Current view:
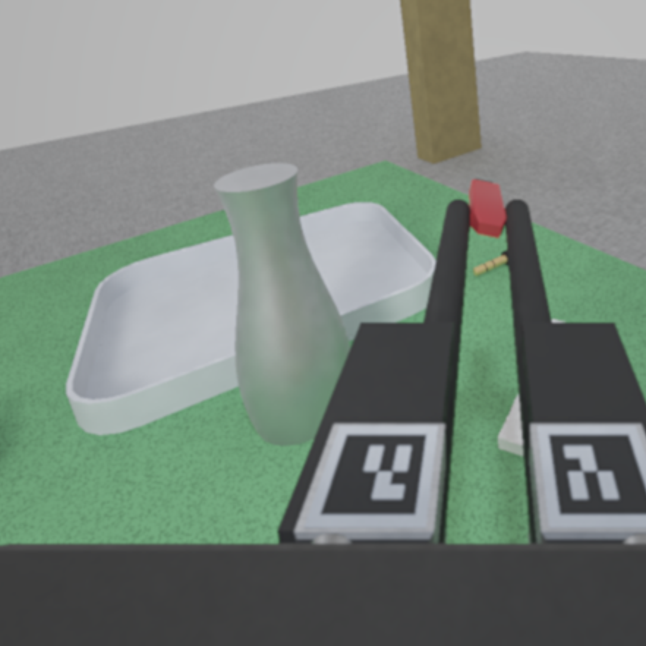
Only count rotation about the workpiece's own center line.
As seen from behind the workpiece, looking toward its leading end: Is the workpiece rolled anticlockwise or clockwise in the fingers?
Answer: clockwise
